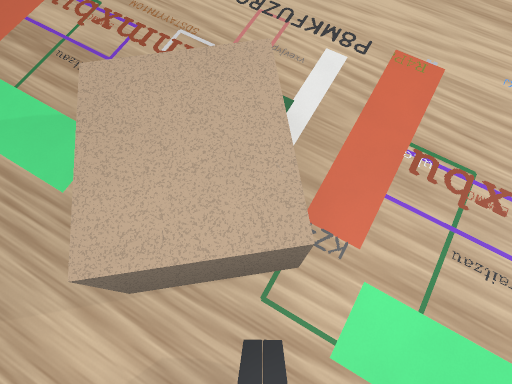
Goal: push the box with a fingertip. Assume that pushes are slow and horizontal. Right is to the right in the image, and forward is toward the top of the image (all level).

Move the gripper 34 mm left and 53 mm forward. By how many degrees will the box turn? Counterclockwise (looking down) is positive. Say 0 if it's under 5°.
-13

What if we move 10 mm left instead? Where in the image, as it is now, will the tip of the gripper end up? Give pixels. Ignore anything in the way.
[238, 351]

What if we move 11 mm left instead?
[235, 351]
